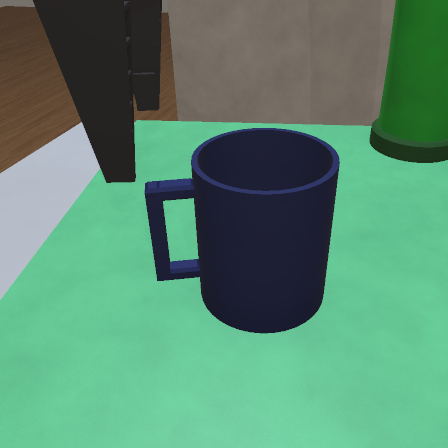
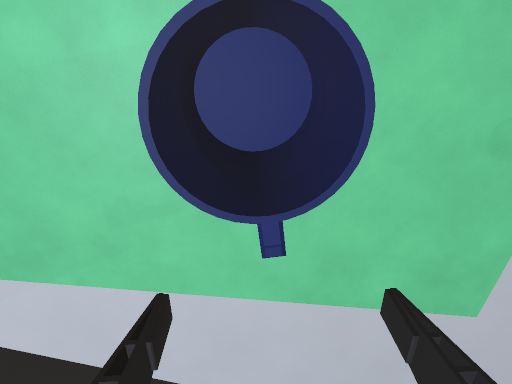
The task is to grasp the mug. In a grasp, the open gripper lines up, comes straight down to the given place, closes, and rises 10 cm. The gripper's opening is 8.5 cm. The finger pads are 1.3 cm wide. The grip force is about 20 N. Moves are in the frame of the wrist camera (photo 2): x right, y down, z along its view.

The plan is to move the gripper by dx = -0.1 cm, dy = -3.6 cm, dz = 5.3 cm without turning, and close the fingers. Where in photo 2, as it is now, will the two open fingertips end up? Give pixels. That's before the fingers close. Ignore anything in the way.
(195, 208) and (341, 206)

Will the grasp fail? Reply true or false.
false
